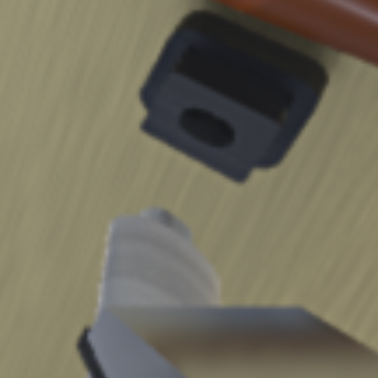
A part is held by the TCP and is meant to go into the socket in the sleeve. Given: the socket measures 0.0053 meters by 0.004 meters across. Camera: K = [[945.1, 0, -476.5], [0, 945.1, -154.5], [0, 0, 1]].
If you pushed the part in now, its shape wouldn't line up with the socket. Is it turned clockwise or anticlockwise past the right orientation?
It's turned clockwise past it.

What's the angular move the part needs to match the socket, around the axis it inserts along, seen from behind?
18.2 degrees counterclockwise

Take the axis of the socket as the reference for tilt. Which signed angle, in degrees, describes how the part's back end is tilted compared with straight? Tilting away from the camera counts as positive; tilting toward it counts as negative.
-11.5°

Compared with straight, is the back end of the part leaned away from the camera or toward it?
Toward the camera

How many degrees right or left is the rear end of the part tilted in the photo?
10.2° right.

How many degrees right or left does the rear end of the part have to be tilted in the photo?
10.2° left.
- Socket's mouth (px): [206, 127]
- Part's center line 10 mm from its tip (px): [161, 285]
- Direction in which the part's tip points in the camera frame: [0.57, -0.19, 0.80]
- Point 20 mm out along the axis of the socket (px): [147, 228]
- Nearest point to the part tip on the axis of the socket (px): [152, 220]
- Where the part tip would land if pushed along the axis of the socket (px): [217, 133]
